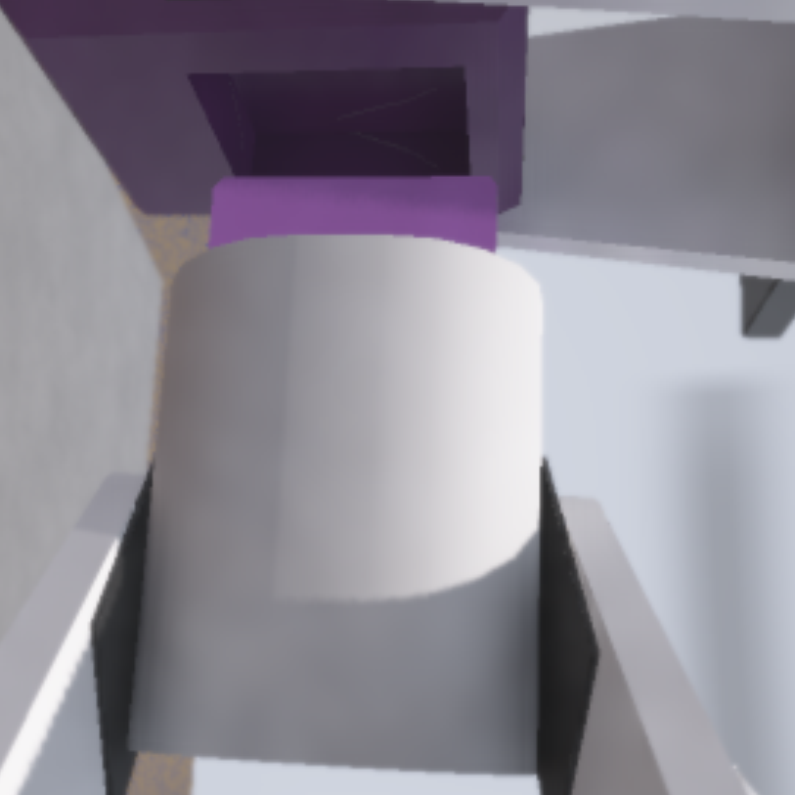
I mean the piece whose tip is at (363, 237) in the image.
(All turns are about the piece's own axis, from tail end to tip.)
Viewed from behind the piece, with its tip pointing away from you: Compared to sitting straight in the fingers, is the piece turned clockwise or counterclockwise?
Counterclockwise

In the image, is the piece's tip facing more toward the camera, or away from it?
Away

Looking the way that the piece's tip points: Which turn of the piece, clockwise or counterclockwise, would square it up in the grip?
Clockwise
